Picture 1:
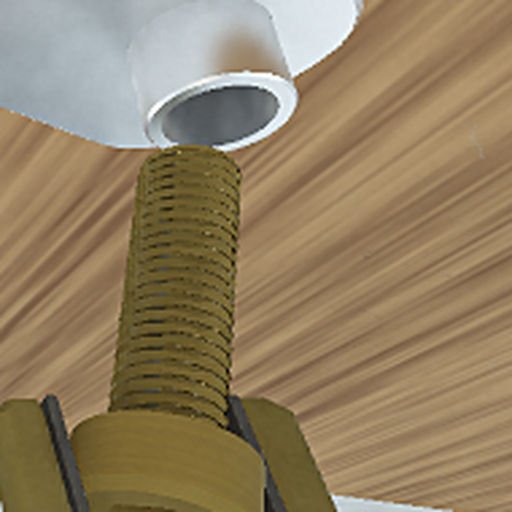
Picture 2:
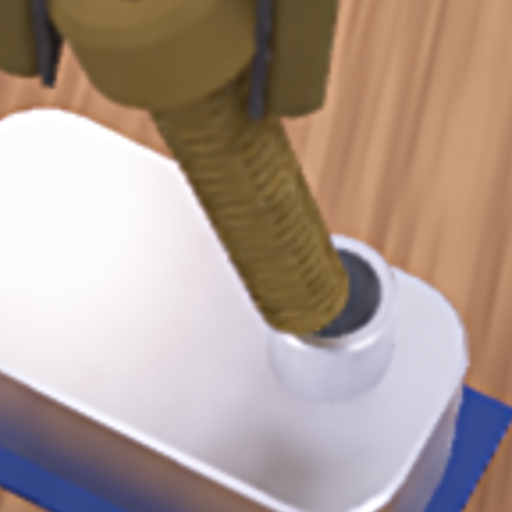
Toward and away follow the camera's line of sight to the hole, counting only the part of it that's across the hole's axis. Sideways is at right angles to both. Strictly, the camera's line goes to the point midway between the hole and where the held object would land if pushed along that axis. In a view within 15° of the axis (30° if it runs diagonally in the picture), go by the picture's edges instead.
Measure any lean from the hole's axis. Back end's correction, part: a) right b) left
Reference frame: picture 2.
a

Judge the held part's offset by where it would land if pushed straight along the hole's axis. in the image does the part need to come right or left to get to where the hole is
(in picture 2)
right

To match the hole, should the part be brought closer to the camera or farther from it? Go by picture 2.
Farther

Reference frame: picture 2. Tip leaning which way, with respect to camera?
Toward the camera.
